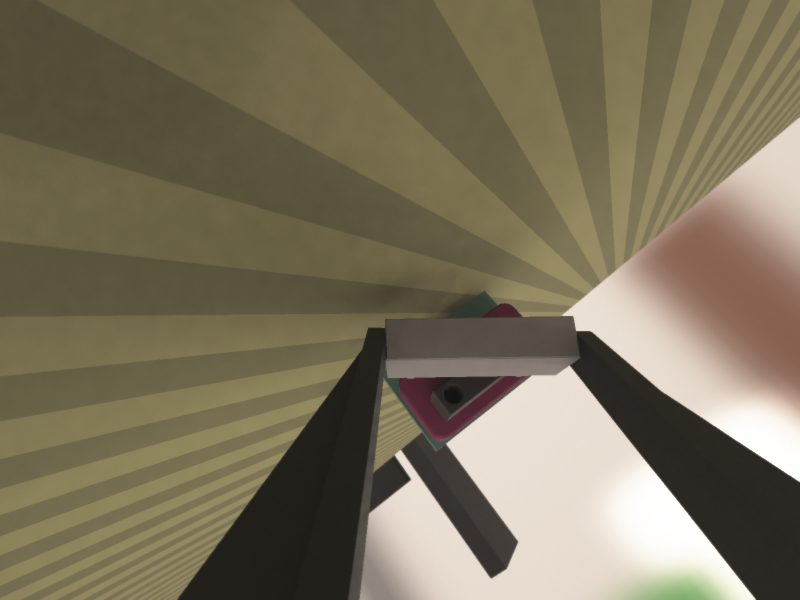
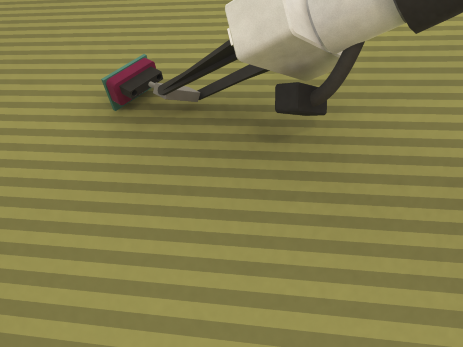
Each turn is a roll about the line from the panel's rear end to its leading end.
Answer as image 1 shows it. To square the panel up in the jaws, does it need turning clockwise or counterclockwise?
Clockwise
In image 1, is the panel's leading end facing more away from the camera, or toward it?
Away
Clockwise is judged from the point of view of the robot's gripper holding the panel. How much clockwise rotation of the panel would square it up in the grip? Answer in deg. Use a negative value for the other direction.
+2.0
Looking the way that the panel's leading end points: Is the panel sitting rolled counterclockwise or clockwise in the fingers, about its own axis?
Counterclockwise
